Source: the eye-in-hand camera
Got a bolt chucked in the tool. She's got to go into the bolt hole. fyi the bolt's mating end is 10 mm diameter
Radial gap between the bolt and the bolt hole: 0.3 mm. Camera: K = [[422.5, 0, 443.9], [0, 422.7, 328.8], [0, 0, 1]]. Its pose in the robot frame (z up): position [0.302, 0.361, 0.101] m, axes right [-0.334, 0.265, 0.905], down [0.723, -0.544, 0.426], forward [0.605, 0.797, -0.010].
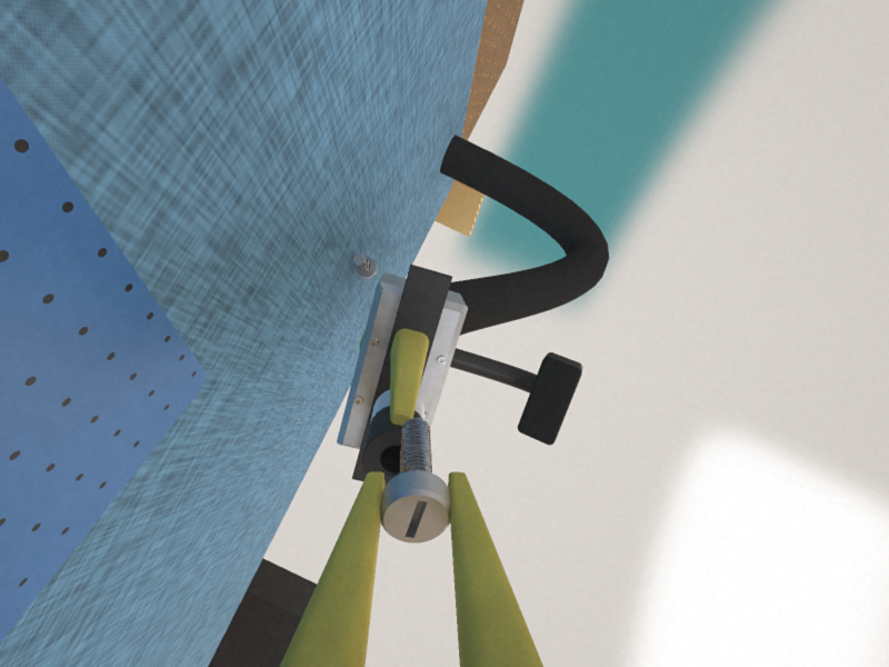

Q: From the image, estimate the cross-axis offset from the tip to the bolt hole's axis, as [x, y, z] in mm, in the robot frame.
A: [12.6, -7.0, -1.8]
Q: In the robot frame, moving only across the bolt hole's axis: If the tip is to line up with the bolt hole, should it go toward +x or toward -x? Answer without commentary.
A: +x
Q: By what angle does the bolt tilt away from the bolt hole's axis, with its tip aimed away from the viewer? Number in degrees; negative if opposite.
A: -10.6
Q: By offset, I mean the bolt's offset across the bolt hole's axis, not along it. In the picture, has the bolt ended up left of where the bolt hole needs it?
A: No
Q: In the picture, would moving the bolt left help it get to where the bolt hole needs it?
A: Yes
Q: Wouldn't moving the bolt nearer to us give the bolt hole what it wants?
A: No
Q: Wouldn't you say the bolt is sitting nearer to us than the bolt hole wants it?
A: Yes
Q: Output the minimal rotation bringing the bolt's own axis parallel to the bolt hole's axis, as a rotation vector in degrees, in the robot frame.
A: [3, -3, -10]
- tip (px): (416, 429)
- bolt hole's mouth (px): (395, 460)
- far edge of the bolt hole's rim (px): (394, 474)
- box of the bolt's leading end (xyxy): [402, 417, 429, 440]
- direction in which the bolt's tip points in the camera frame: [-0.06, -0.39, 0.92]
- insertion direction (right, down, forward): [-0.07, -0.21, 0.97]
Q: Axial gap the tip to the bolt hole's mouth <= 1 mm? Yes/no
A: yes
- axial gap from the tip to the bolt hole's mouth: 0.9 mm
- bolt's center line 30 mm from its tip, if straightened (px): (416, 476)
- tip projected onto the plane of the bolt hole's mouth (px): (416, 427)
